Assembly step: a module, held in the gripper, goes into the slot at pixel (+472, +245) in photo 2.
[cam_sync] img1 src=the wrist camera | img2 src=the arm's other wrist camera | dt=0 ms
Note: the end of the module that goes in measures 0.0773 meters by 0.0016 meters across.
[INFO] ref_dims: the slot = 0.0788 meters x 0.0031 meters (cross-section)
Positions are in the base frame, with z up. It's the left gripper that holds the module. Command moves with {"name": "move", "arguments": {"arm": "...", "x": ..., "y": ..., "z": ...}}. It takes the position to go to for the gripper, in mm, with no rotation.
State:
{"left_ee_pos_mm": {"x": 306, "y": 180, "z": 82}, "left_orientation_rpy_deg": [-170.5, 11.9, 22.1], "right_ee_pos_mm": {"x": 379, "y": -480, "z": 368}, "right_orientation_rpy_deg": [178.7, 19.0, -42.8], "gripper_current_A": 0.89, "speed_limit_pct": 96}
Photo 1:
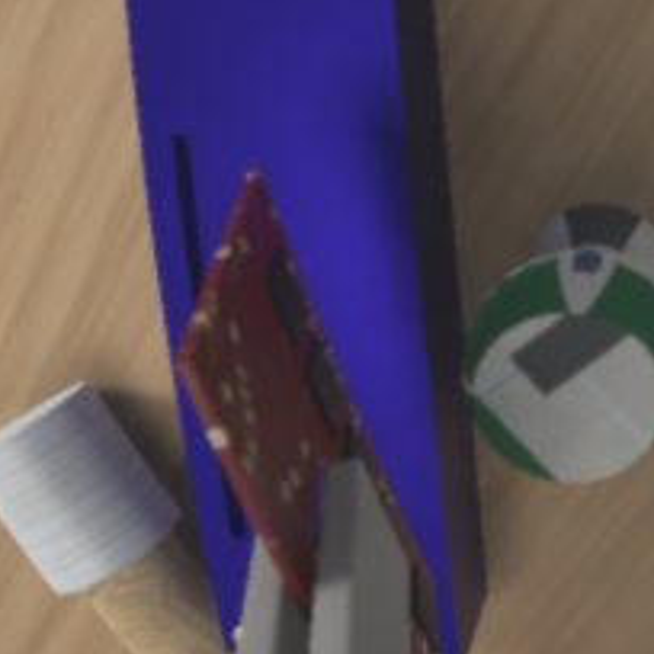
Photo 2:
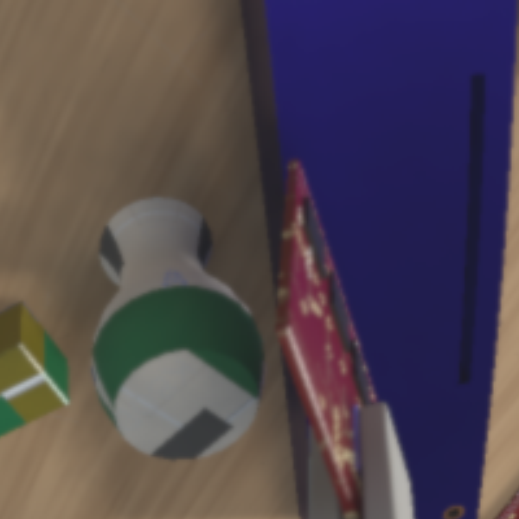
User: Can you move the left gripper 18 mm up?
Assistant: {"name": "move", "arguments": {"arm": "left", "x": 306, "y": 180, "z": 100}}
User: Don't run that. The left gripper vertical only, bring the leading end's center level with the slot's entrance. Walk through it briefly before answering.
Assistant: Now at {"x": 306, "y": 180, "z": 82}
Move by {"x": 0, "y": 0, "z": -22}
x: 306 + 0 = 306
y: 180 + 0 = 180
z: 82 - 22 = 60
So: {"name": "move", "arguments": {"arm": "left", "x": 306, "y": 180, "z": 60}}
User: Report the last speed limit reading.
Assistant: 96%
